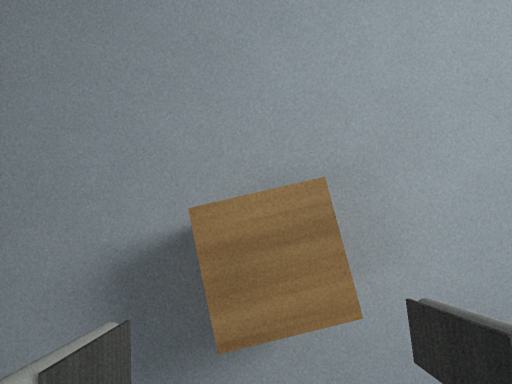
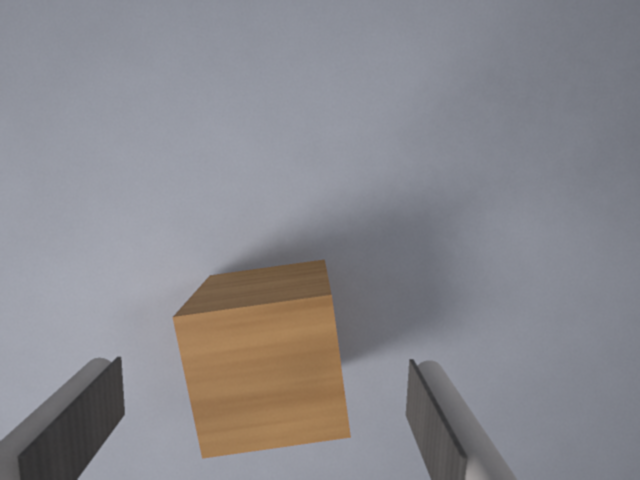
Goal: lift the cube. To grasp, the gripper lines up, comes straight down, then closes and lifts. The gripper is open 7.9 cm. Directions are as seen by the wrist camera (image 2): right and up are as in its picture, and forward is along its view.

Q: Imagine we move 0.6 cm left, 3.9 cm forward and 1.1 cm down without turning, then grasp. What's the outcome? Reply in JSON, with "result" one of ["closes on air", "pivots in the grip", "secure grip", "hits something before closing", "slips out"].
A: {"result": "closes on air"}

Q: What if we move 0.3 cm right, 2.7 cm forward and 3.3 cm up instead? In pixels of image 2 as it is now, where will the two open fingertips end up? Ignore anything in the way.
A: (170, 261) and (399, 265)

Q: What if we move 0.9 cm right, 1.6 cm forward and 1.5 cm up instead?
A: (177, 320) and (425, 323)
